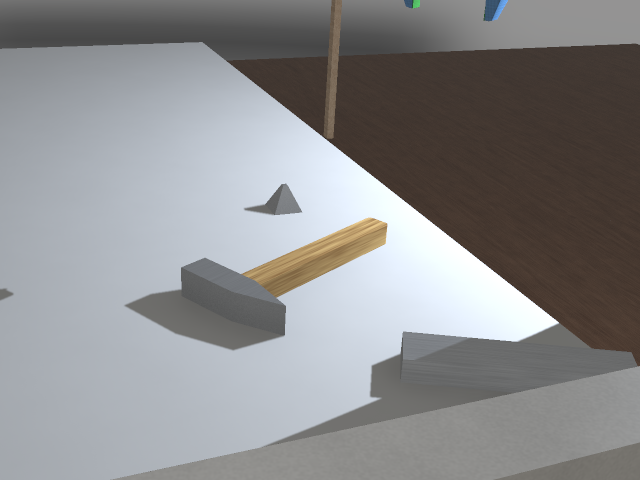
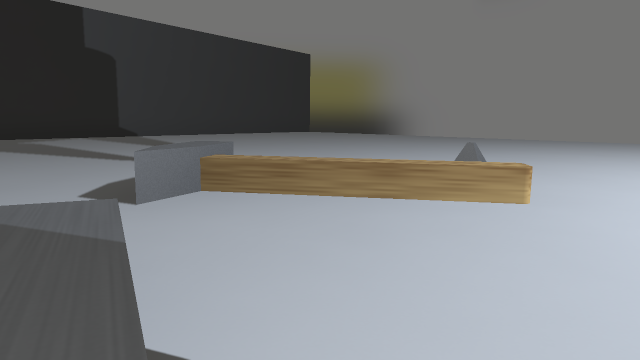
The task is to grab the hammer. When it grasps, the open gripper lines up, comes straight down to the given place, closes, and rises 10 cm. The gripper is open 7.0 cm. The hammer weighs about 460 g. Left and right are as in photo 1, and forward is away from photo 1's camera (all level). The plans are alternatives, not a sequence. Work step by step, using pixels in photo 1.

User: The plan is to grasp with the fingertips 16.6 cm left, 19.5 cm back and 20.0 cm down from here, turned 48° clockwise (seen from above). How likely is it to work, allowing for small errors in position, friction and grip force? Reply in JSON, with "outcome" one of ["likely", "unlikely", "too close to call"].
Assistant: Open fingertips: (239, 287) and (244, 331)
Their height above the table: 0.7 cm
Way in: a finger hits the hammer at (247, 274).
Answer: {"outcome": "unlikely"}

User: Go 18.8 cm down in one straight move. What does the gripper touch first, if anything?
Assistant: Path of the gripper's tip: (450, 13) to (428, 208)
Height above the table: 20.7 cm to 1.9 cm
Nothing is in the way.
Answer: Nothing
